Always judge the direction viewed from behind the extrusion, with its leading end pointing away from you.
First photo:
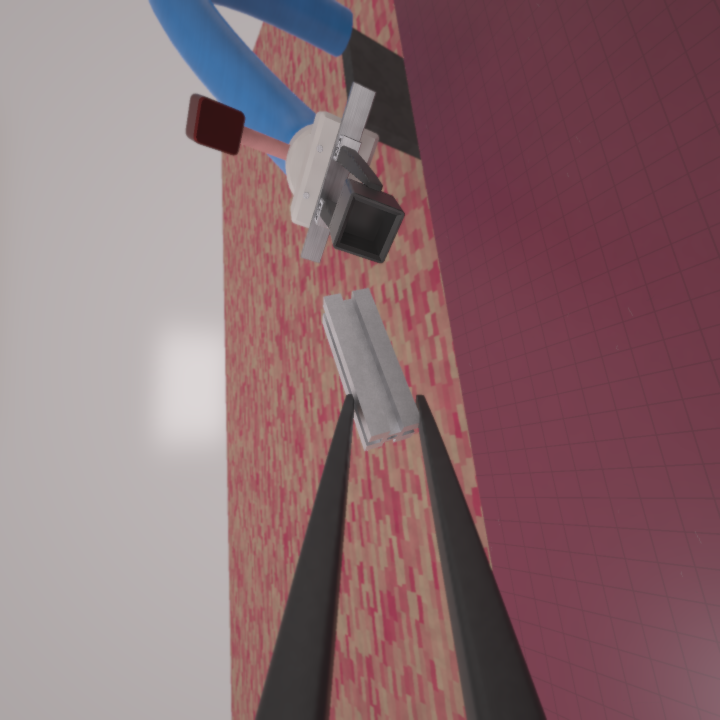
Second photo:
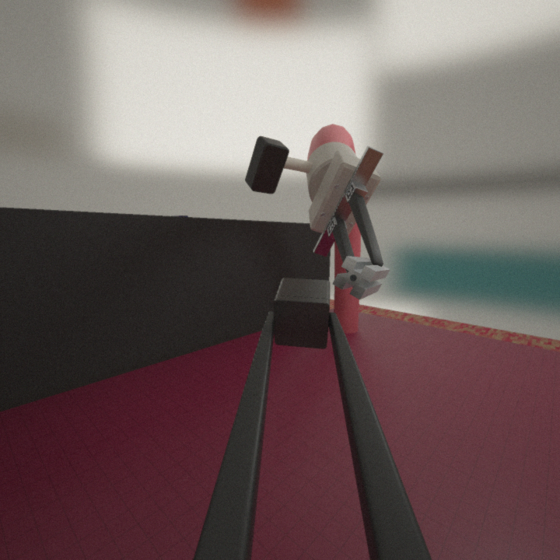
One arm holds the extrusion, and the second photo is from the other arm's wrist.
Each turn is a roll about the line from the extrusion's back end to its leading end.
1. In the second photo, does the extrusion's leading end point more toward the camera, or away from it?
Toward

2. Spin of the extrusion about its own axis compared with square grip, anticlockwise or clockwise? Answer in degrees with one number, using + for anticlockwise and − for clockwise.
-8

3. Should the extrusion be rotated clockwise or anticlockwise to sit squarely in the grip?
Anticlockwise
